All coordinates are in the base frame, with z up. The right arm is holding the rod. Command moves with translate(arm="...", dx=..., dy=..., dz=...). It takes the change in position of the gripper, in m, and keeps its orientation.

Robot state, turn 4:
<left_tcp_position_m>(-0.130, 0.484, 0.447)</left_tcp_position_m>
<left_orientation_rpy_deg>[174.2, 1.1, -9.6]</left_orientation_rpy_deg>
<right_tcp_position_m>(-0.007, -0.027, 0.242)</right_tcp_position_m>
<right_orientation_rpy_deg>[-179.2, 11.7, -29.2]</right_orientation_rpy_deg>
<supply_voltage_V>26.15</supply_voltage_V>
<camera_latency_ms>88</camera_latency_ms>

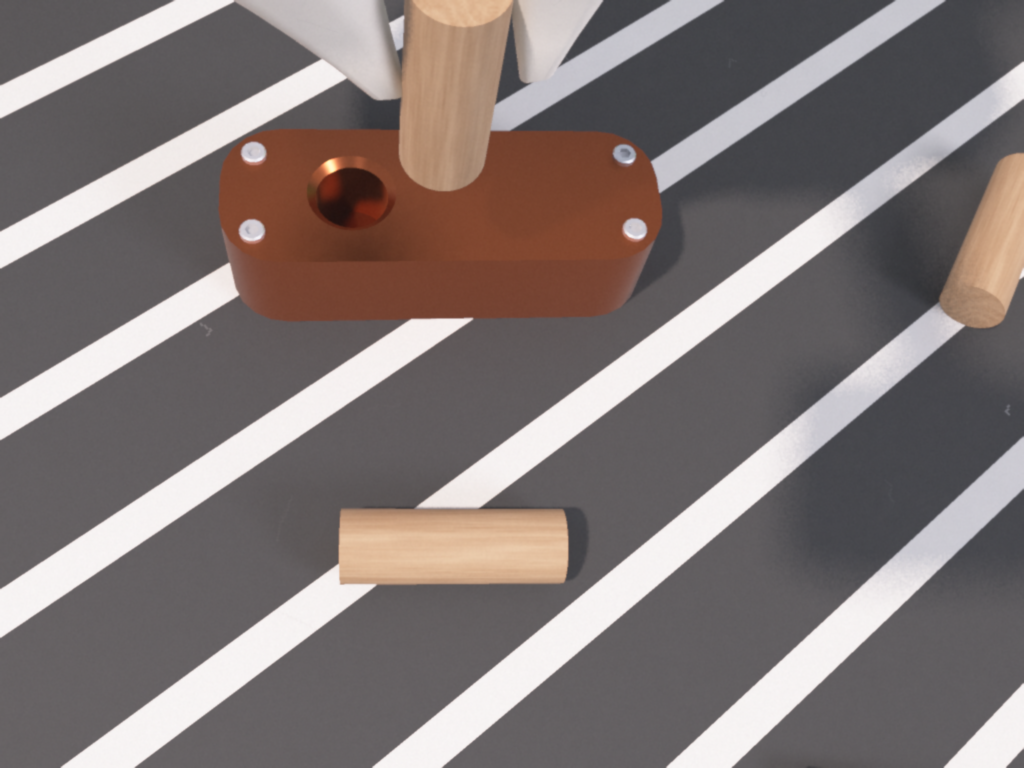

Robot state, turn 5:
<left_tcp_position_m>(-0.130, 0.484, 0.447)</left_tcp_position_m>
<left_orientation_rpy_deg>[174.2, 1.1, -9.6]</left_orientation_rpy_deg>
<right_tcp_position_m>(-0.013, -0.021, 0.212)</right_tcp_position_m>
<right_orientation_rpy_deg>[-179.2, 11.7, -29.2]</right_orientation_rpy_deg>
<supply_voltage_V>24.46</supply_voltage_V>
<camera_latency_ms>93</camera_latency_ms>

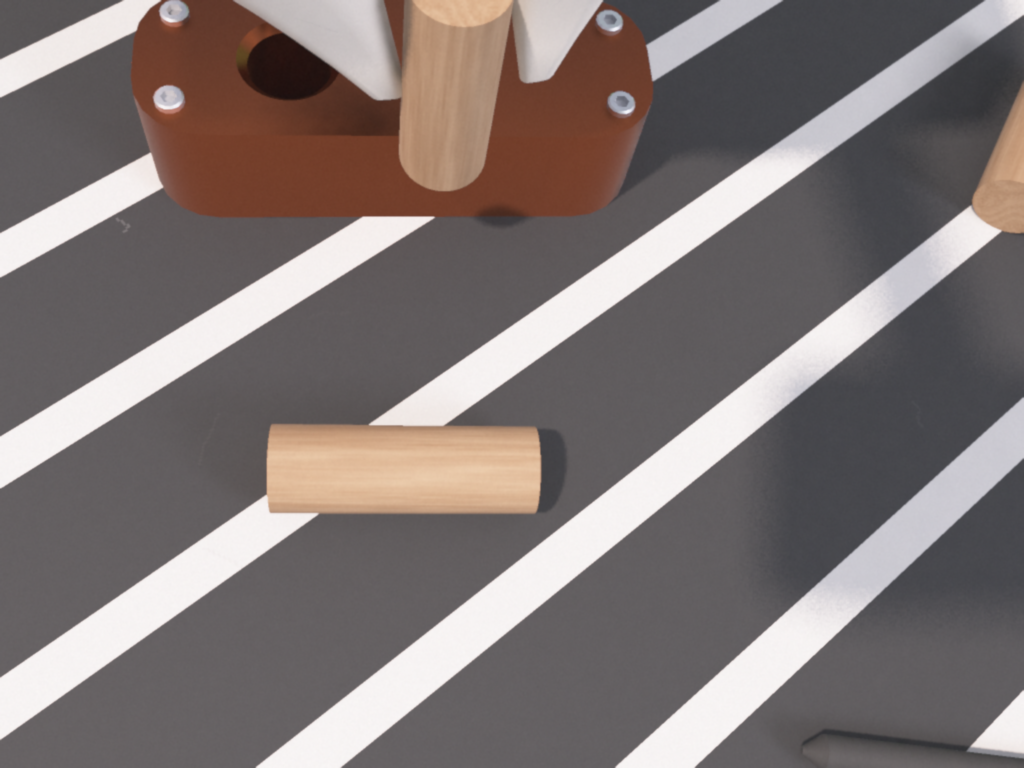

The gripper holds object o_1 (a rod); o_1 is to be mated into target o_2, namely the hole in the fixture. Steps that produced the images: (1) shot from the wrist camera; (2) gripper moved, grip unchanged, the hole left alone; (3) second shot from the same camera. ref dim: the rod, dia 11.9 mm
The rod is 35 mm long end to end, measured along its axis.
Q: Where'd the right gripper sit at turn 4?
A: (-0.007, -0.027, 0.242)
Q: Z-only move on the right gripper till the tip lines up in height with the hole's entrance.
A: translate(arm="right", dx=0.000, dy=0.000, dz=-0.002)
